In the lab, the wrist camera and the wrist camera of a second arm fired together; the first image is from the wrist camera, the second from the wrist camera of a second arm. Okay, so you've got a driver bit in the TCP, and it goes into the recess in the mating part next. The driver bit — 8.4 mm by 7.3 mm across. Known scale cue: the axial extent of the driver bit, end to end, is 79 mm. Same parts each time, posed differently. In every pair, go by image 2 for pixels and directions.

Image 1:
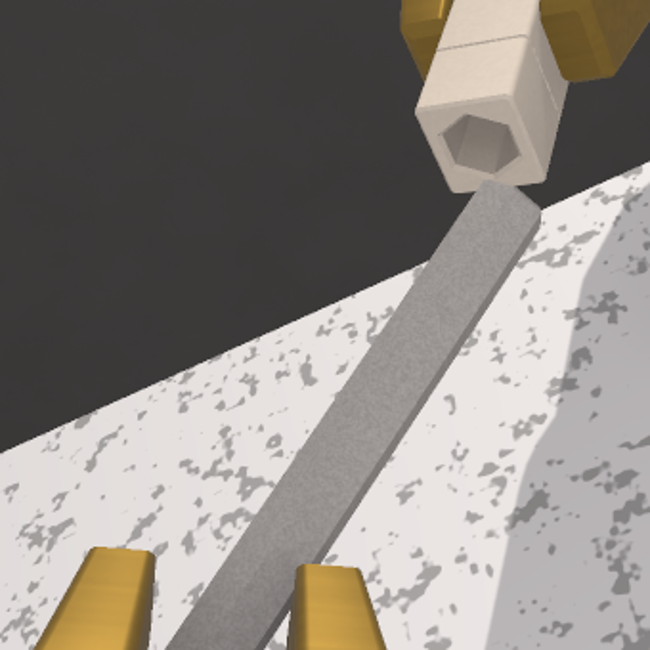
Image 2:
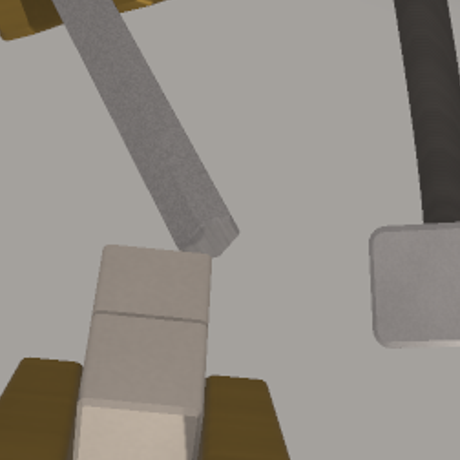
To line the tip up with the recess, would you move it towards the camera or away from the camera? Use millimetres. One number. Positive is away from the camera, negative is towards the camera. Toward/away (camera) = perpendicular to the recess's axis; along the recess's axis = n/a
0.0

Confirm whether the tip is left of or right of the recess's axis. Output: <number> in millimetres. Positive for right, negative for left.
6.1

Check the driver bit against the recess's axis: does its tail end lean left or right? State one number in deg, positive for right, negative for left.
-26

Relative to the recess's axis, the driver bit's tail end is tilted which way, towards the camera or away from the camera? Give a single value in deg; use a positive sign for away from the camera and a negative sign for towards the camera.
-12

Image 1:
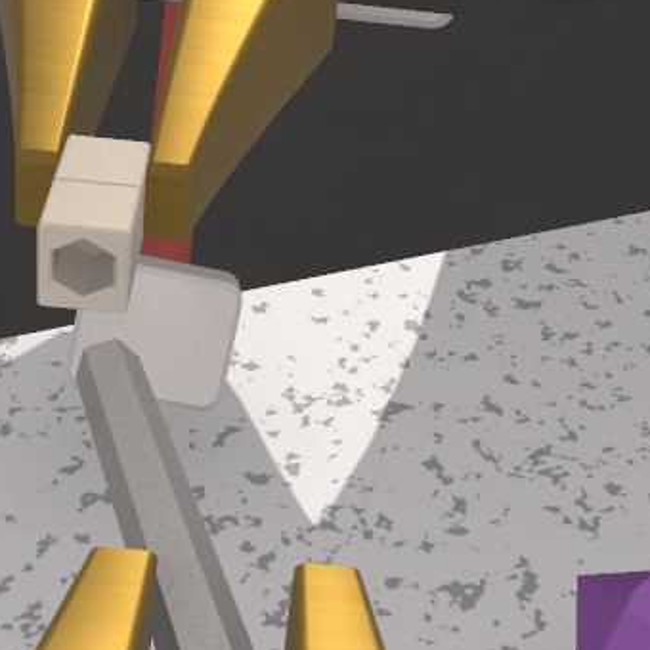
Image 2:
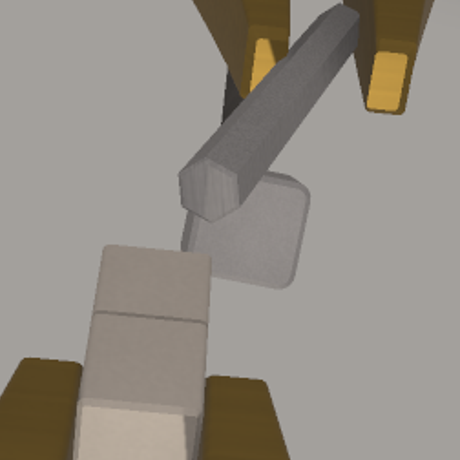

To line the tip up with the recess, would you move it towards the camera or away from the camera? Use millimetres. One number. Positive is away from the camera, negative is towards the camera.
5.9

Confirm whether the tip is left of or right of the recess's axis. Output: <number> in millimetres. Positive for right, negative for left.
5.2

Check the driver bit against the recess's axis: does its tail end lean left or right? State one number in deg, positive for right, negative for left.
16

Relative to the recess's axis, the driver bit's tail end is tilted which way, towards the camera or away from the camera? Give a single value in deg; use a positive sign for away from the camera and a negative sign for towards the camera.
13
